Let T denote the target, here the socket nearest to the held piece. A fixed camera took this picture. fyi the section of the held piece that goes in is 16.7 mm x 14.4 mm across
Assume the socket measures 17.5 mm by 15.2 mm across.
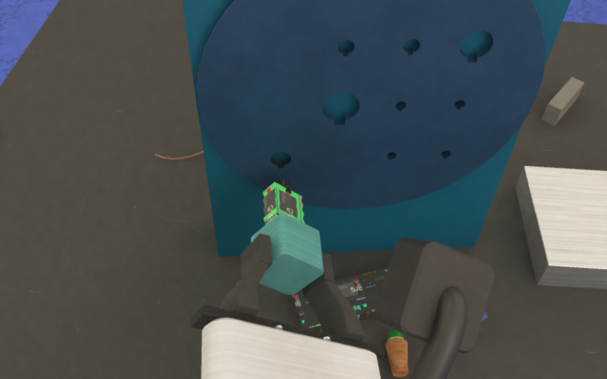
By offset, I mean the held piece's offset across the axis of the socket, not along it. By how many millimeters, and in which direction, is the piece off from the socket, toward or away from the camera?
11.5 mm away from the camera
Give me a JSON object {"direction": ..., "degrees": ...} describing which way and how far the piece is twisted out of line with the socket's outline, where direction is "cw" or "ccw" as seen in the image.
{"direction": "cw", "degrees": 40}
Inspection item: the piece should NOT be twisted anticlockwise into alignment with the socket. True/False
False
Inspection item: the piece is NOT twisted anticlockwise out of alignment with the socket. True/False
True
